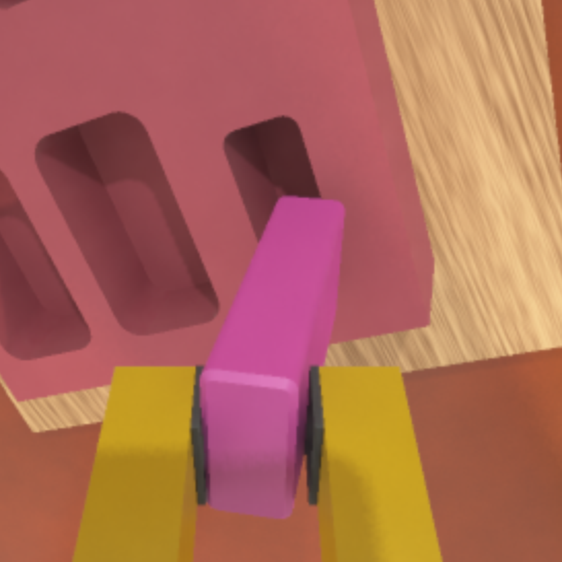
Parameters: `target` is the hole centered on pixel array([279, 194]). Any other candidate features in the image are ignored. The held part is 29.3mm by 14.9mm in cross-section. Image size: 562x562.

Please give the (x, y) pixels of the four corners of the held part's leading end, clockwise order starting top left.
(282, 199), (340, 204), (330, 313), (279, 307)

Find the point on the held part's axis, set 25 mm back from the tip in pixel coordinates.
(290, 314)

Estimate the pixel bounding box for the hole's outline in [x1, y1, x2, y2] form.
[218, 111, 337, 267]

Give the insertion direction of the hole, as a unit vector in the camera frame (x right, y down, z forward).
[0.22, -0.62, 0.75]

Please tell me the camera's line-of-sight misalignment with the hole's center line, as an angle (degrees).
25

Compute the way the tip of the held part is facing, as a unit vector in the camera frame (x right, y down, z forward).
[0.19, -0.62, 0.76]

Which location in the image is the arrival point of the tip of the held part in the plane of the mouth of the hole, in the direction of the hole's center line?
(311, 248)

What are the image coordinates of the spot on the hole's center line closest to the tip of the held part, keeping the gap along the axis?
(275, 204)

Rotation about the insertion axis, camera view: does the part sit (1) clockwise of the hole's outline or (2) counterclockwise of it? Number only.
1

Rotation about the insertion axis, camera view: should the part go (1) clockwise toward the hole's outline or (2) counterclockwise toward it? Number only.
2

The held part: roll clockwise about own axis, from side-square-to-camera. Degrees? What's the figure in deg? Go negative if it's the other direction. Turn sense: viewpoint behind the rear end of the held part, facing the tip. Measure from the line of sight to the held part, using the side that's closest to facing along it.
-13

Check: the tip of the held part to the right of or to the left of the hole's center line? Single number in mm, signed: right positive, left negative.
11.4

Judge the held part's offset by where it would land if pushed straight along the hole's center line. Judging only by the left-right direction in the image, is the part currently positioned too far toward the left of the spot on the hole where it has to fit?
No

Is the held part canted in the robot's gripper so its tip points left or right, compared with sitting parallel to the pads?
Right

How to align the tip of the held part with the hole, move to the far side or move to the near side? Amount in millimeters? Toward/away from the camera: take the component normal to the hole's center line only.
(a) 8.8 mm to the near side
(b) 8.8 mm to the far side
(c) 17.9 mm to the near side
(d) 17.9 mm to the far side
a

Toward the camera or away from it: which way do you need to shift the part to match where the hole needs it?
Toward

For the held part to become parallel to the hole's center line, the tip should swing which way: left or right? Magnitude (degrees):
1 degree right
